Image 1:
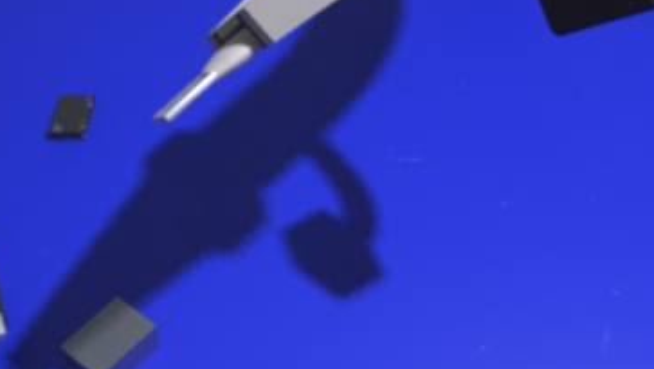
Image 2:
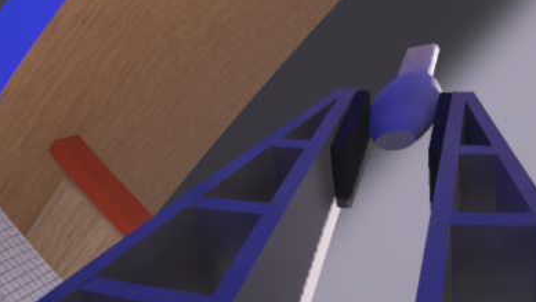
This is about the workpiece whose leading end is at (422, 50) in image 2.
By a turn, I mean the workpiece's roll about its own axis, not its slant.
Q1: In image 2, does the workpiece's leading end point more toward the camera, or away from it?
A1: away

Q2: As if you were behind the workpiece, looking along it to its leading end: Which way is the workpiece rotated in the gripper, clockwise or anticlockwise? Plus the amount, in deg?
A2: 12° anticlockwise

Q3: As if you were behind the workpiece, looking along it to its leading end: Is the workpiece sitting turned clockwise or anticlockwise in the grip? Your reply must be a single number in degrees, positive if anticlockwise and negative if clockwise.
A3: 12

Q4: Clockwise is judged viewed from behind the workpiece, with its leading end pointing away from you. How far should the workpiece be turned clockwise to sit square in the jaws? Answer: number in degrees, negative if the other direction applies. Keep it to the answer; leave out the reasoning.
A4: 12

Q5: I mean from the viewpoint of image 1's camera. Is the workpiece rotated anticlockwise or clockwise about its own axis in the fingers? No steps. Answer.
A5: clockwise
